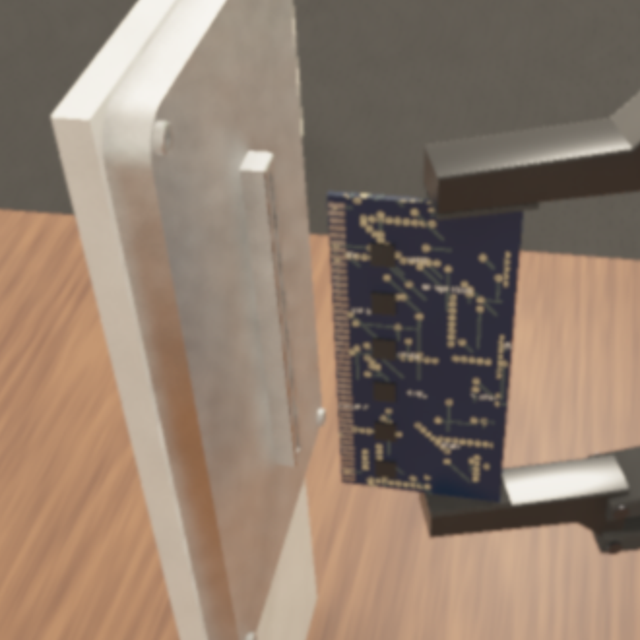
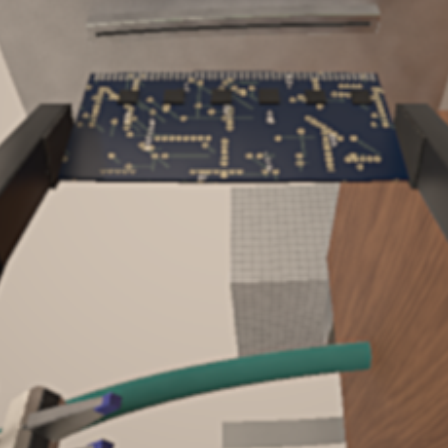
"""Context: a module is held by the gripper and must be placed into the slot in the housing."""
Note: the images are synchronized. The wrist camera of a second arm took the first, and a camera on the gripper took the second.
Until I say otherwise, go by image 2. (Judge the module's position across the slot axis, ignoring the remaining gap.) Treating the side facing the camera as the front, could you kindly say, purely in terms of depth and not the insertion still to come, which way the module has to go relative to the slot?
Toward the front
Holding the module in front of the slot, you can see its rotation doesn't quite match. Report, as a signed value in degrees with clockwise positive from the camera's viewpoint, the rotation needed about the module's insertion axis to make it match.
-2.5 degrees
